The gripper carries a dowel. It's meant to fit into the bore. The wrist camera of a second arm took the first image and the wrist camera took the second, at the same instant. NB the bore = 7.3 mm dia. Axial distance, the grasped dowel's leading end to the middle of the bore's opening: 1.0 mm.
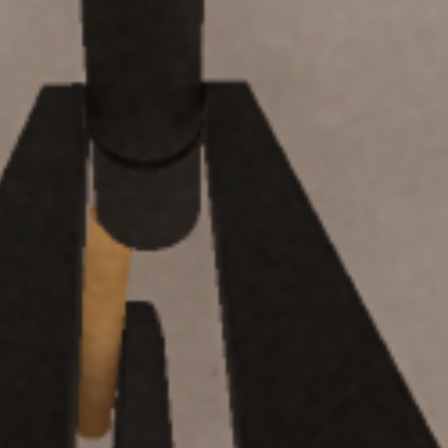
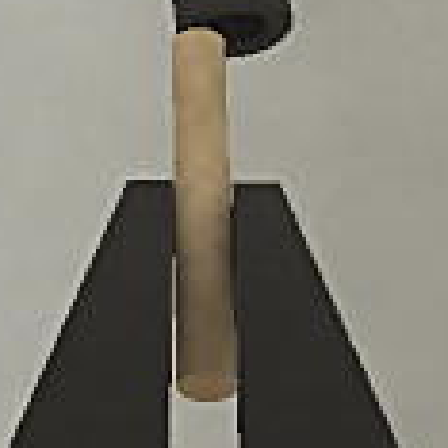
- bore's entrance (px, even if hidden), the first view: (147, 206)
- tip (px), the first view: (113, 212)
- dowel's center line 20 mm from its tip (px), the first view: (101, 320)
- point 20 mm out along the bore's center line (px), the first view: (150, 288)
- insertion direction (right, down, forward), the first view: [-0.07, -0.70, -0.71]
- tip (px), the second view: (198, 44)
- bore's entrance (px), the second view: (235, 32)
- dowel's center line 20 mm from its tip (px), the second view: (202, 197)
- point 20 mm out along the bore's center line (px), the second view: (263, 202)
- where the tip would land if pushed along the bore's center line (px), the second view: (197, 36)
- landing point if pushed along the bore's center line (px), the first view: (112, 207)
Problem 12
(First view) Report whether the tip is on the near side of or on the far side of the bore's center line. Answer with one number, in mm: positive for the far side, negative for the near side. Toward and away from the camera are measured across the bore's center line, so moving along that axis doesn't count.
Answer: 0.0
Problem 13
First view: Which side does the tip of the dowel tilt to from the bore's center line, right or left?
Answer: right
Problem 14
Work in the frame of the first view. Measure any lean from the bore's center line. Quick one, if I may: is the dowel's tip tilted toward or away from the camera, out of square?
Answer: Away
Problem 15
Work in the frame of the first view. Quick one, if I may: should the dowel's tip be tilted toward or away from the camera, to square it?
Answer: Toward
